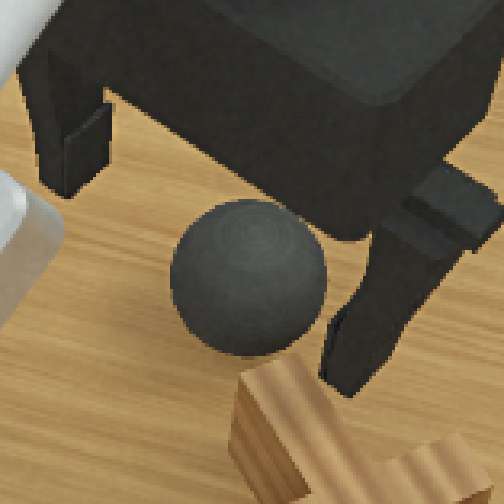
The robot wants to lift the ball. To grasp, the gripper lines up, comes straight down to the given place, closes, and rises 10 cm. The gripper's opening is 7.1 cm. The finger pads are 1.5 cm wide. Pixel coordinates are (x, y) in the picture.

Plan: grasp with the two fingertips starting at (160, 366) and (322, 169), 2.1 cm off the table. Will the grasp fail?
No
